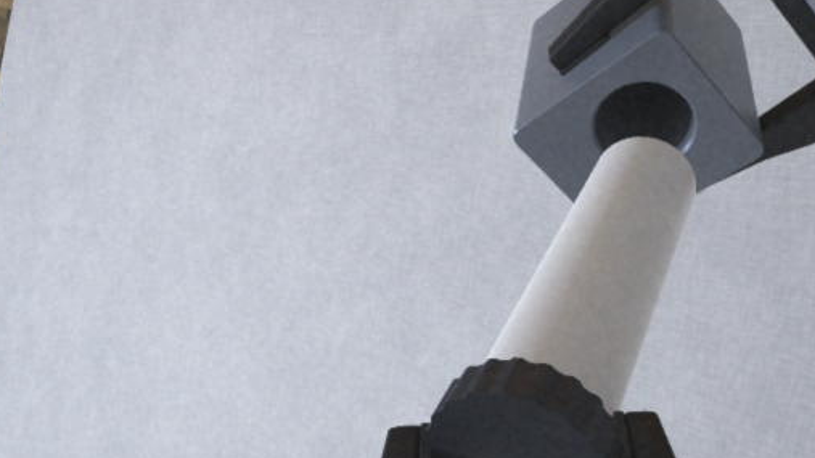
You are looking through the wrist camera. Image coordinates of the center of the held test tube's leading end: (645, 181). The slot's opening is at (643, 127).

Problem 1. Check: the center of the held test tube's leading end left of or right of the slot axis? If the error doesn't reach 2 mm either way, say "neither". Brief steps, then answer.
Tip at (645, 181), slot at (643, 127)
Gap along the axis ≈ 32.1 mm
Pushed straight in, it lands at (643, 102)
Its miss has a component of 0.5 px right
Scale that way ≈ 4.28 px/mm
Offset = 0.5 / 4.28 = 0.1 mm
=> neither

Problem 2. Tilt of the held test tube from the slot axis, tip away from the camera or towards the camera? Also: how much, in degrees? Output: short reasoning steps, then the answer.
Tip at (645, 181)
50 mm back along its center line: (585, 313)
If it were straight, that would be at (648, 352)
The difference has a component of 32.3 px towards the camera
At about 4.22 px/mm, that's 32.3 / 4.22 = 7.7 mm
Its tail end leans asin(7.7 / 50) = 9° that way, so its tip points away from the camera
=> away, 9 deg

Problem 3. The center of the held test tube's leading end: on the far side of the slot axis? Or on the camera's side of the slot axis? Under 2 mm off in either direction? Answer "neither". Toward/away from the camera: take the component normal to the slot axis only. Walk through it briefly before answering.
Tip at (645, 181), slot at (643, 127)
Gap along the axis ≈ 32.1 mm
Pushed straight in, it lands at (643, 102)
Its miss has a component of 24.1 px towards the camera
Scale that way ≈ 3.6 px/mm
Offset = 24.1 / 3.6 = 6.7 mm
=> camera's side

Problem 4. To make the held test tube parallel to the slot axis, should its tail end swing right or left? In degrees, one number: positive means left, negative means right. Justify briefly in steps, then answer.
Tip at (645, 181)
50 mm back along its center line: (585, 313)
If it were straight, that would be at (648, 352)
The difference has a component of 61.9 px left
At about 6.01 px/mm, that's 61.9 / 6.01 = 10.3 mm
Its tail end leans asin(10.3 / 50) = 12° that way, so its tip points right
=> -12

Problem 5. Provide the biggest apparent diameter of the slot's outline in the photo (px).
100 px

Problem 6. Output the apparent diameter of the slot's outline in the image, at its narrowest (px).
83 px

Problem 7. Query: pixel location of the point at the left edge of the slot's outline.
(594, 129)

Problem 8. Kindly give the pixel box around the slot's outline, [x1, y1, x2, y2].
[593, 83, 694, 167]

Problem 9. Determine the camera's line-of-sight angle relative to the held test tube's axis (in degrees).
29 deg

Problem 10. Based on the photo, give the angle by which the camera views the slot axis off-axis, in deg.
32 deg
